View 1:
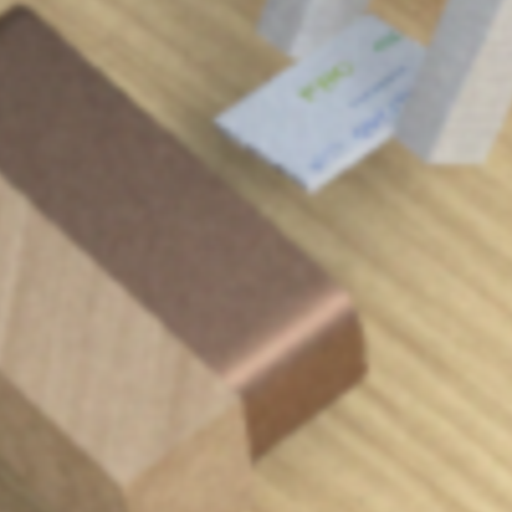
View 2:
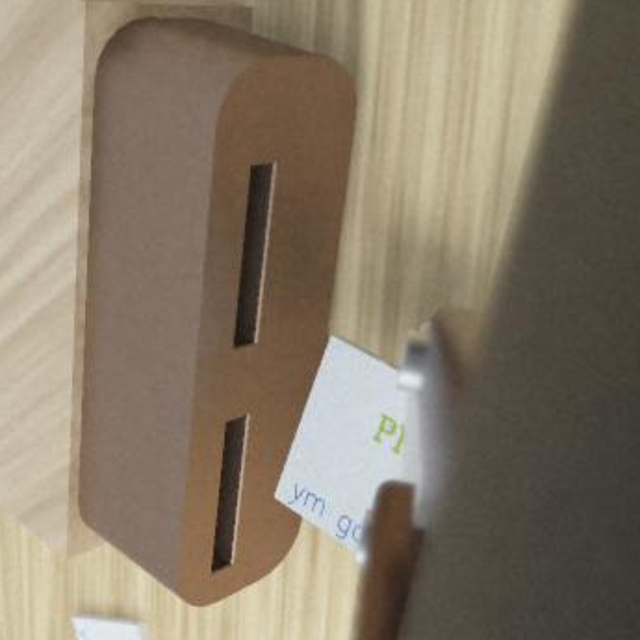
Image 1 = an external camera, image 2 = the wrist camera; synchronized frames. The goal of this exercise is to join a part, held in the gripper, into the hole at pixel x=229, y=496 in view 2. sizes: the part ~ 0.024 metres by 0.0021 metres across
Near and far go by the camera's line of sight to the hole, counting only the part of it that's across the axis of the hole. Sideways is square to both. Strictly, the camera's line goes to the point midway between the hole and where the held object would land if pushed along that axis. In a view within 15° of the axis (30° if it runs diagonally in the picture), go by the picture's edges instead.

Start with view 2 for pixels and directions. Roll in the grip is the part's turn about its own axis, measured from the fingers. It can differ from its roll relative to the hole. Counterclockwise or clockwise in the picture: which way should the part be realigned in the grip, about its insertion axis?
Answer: counterclockwise
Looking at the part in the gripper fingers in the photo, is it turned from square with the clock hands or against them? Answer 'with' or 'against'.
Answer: with
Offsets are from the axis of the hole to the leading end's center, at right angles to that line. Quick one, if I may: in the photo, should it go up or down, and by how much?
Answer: Down, 15.0 mm
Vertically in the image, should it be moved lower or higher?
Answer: Lower
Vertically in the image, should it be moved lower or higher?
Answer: Lower
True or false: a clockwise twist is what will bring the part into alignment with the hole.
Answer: False
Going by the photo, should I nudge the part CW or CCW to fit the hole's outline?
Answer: Nudge it 16° CCW.
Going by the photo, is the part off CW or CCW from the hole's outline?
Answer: It's off 16° CW.
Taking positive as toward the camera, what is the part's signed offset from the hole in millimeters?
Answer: +10.3 mm
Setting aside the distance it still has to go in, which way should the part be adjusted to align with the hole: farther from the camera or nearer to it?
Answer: Farther
